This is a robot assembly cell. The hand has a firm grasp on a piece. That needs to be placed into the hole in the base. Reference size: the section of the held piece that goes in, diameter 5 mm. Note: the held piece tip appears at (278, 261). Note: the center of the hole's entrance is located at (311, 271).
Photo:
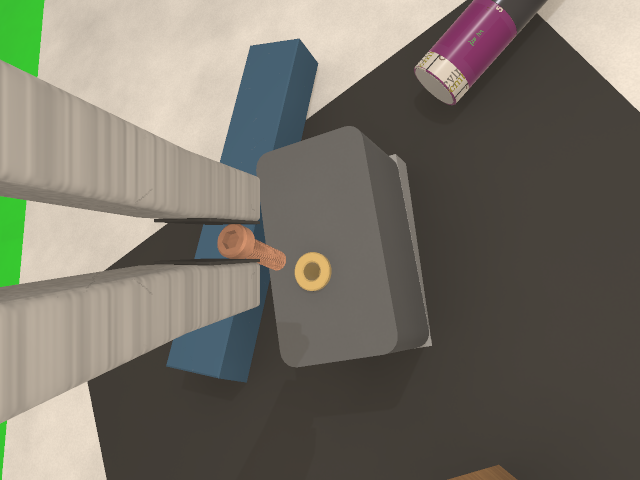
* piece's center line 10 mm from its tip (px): (255, 251)
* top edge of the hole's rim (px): (312, 262)
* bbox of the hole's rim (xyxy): [302, 262, 319, 280]
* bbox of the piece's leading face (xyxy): [269, 251, 286, 270]
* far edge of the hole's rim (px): (303, 269)
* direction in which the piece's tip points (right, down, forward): [0.44, 0.26, 0.86]
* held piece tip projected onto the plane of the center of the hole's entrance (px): (331, 271)
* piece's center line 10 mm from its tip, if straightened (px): (256, 257)
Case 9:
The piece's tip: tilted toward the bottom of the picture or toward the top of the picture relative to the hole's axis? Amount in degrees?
8° down
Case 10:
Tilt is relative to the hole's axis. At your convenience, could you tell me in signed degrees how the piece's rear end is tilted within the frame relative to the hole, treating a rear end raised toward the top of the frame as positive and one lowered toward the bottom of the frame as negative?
+8°
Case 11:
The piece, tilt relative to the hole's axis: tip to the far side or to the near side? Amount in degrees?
3° to the near side
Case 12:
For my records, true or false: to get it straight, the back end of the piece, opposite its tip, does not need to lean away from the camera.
True
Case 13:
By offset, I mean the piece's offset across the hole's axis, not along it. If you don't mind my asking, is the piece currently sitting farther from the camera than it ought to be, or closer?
closer
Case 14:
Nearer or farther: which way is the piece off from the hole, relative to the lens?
Nearer
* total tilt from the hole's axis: 8°
